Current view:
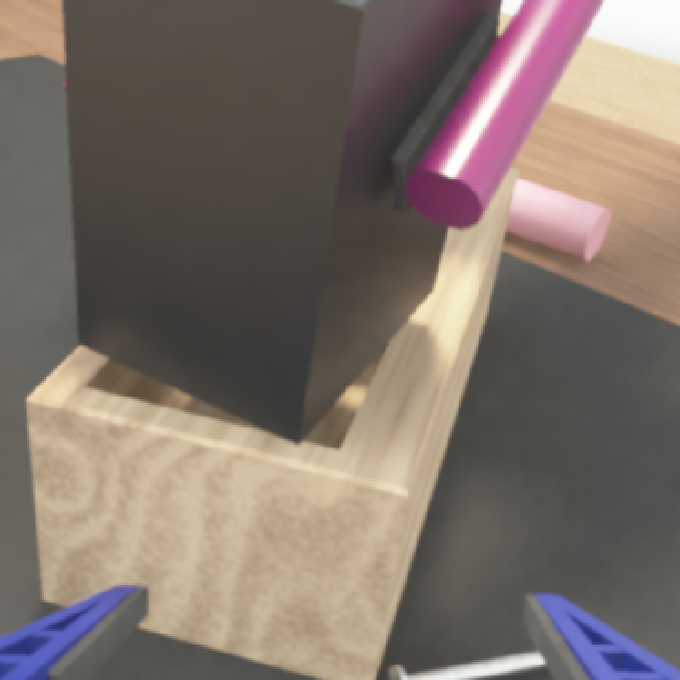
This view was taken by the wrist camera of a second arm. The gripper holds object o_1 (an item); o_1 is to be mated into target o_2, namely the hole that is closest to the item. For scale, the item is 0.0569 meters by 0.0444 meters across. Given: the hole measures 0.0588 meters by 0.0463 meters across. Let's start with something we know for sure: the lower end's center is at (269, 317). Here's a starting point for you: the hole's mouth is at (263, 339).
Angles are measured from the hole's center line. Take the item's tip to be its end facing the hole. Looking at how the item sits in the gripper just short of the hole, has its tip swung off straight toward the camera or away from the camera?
Its tip has swung 7° away from the camera.
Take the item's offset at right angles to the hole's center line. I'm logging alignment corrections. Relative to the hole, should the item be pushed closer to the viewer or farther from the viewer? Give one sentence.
It should be pushed farther from the viewer.
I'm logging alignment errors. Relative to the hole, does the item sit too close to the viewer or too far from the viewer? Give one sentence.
It sits too close to the viewer.
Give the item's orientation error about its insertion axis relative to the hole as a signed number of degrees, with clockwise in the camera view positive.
12°
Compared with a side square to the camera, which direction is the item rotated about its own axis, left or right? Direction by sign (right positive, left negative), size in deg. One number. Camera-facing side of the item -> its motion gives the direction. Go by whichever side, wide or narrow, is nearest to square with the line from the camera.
-27
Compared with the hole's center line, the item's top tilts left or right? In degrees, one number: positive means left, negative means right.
-1
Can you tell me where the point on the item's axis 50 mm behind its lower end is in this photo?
(297, 56)
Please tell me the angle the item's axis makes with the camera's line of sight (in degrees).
55 deg
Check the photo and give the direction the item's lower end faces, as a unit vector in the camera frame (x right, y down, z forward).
[-0.13, 0.74, 0.66]
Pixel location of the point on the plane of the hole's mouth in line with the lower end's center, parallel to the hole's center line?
(267, 342)
